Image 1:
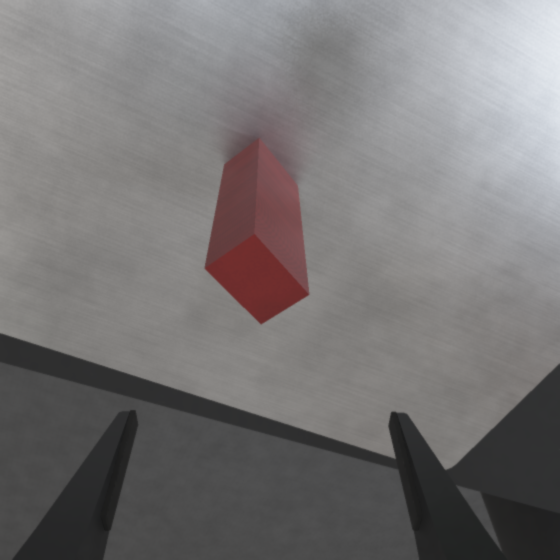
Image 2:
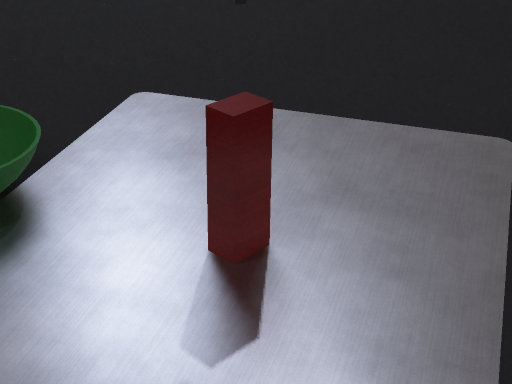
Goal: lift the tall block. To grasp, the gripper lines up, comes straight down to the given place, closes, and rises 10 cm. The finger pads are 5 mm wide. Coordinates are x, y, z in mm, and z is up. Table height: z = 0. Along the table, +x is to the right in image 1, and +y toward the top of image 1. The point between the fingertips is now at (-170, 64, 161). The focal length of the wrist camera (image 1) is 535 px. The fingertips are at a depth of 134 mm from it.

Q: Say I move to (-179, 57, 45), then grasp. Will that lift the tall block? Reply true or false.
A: true

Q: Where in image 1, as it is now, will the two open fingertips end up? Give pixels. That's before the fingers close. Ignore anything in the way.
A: (175, 221) and (318, 223)

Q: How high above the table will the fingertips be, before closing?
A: 45 mm

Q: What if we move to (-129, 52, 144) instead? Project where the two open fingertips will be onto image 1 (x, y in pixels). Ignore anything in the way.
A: (298, 398) and (514, 399)

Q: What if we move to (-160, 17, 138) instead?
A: (201, 457) and (389, 458)

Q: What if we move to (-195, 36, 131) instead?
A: (92, 404) and (287, 405)
